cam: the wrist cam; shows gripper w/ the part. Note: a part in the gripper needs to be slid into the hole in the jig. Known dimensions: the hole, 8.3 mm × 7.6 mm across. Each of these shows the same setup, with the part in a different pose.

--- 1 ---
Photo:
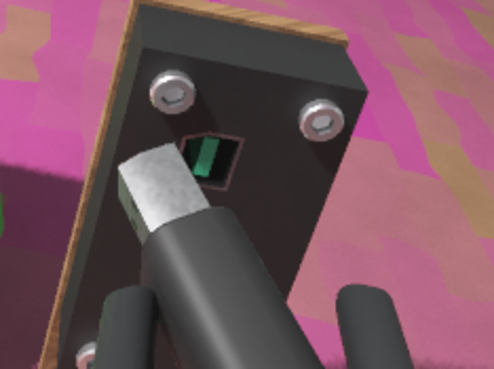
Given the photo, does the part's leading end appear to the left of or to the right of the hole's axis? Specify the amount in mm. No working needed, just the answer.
Left, 8.3 mm

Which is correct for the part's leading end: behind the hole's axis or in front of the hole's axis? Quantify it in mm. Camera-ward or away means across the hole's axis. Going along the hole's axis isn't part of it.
In front, 8.9 mm

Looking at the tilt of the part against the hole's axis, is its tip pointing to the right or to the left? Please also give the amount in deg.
Left, 18°
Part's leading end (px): x=144, y=170

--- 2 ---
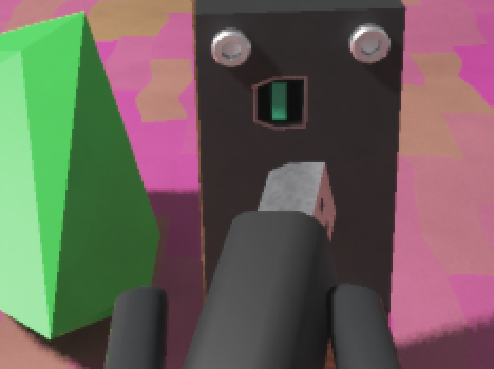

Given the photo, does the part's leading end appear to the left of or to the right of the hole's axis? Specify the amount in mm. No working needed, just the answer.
Right, 0.8 mm

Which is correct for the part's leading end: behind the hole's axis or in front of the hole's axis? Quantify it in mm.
In front, 2.1 mm

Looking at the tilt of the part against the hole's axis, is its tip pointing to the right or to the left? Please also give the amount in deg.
Right, 17°
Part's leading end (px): x=302, y=186

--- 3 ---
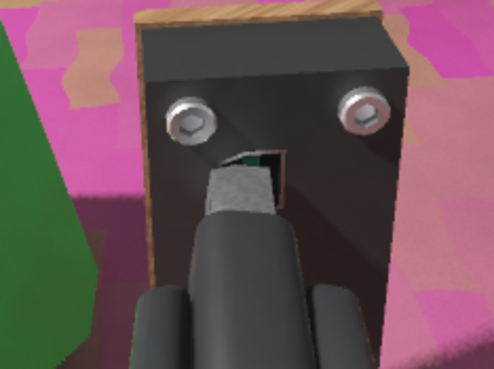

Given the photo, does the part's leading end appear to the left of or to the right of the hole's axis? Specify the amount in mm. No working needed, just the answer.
Left, 2.1 mm

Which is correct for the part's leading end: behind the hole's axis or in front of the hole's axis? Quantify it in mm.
Behind, 0.3 mm

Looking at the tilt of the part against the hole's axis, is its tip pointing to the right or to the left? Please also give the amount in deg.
Right, 5°
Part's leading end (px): x=236, y=189

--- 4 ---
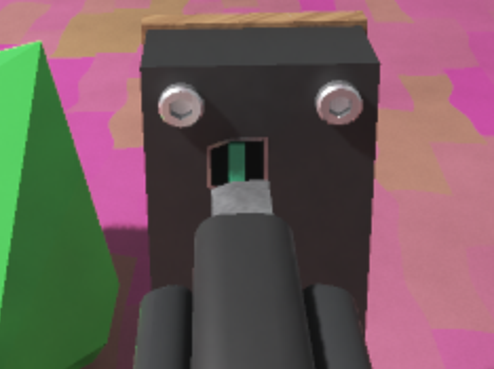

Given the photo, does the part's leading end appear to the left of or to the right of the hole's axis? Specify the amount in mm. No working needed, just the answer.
0.0 mm

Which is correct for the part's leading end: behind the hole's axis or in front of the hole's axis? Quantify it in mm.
0.0 mm

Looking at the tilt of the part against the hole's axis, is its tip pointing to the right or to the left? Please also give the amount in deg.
0°
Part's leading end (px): x=240, y=206

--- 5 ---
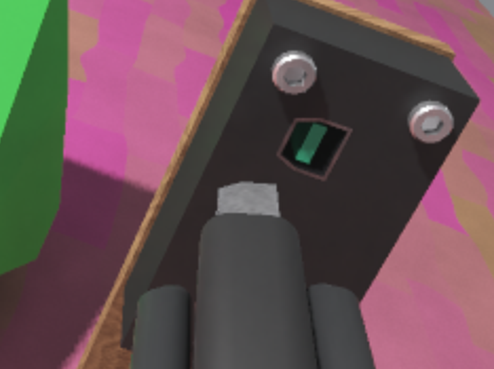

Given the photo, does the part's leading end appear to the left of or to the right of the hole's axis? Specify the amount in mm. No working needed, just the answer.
Left, 10.9 mm

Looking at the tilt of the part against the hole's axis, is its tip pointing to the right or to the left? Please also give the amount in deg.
Right, 3°
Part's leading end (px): x=245, y=208

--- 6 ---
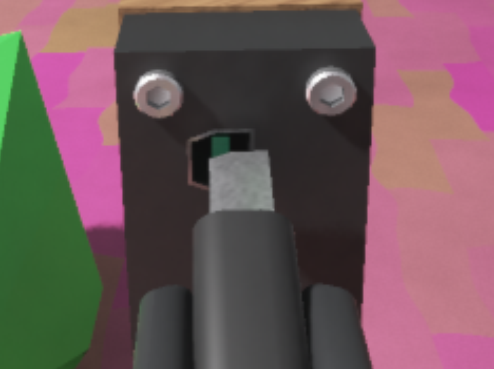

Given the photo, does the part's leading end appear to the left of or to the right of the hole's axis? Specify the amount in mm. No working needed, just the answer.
Right, 2.2 mm

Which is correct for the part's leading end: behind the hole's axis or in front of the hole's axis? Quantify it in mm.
Behind, 0.1 mm
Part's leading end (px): x=238, y=173
